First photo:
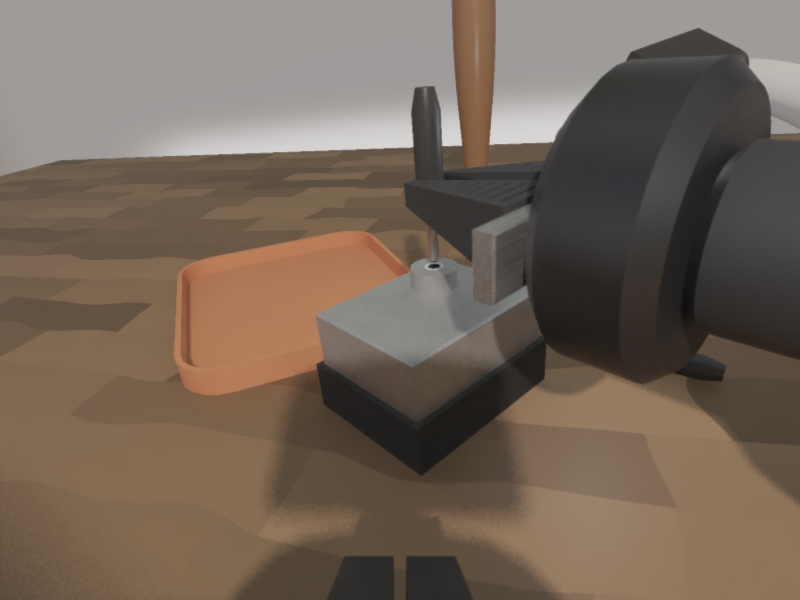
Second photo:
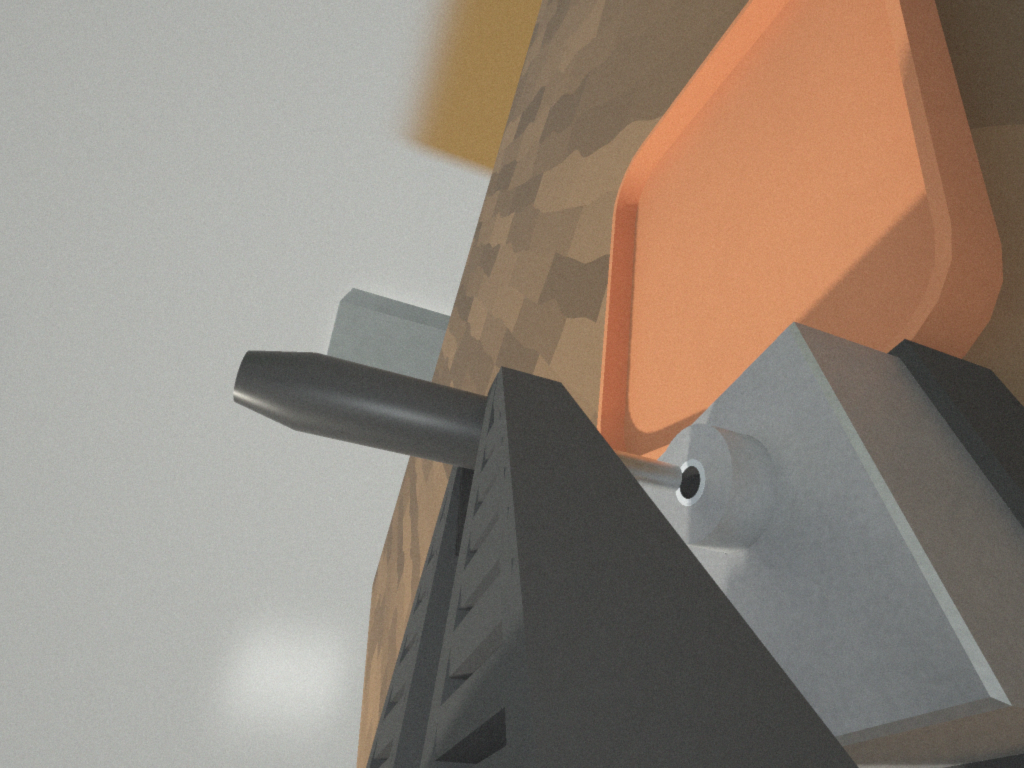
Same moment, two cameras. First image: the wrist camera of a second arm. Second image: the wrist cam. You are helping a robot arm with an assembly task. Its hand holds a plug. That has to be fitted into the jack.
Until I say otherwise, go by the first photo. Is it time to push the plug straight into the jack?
Yes. It's lined up and straight, so slide it straight in.
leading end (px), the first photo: (434,260)
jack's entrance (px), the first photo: (434,266)
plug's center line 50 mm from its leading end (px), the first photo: (426,113)
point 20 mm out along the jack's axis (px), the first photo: (431,212)
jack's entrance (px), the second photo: (689,482)
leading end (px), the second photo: (676,479)
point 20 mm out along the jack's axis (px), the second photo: (562,451)
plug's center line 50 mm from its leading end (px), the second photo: (313,393)
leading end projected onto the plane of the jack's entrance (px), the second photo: (690,482)
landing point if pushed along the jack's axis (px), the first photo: (434,266)

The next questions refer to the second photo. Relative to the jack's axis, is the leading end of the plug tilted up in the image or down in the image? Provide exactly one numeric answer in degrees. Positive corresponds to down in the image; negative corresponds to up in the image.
0
